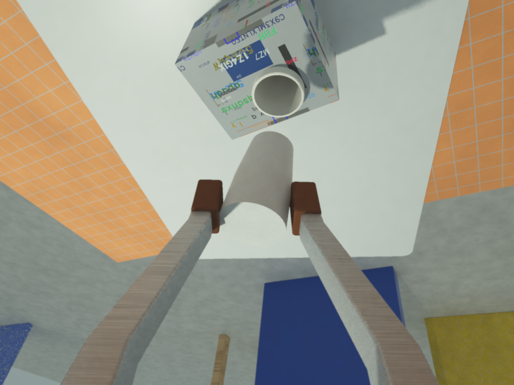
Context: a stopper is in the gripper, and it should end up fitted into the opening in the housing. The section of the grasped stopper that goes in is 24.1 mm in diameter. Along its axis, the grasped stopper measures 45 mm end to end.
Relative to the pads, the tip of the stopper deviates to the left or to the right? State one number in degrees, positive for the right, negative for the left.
10
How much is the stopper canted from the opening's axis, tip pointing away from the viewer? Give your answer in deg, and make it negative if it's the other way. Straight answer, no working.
2
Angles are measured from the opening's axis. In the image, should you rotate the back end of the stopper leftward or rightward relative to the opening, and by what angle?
Rightward, 6°
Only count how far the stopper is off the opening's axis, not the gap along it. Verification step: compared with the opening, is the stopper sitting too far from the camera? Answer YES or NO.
YES
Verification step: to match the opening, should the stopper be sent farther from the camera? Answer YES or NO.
NO
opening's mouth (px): [277, 96]
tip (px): [271, 148]
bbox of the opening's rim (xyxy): [254, 75, 301, 115]
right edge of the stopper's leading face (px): [293, 152]
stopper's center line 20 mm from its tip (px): [263, 179]
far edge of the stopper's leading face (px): [270, 164]
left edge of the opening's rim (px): [254, 94]
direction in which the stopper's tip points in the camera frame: [0.20, -0.72, 0.67]
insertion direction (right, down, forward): [0.10, -0.76, 0.65]
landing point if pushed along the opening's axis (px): [277, 98]
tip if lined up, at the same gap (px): [272, 146]
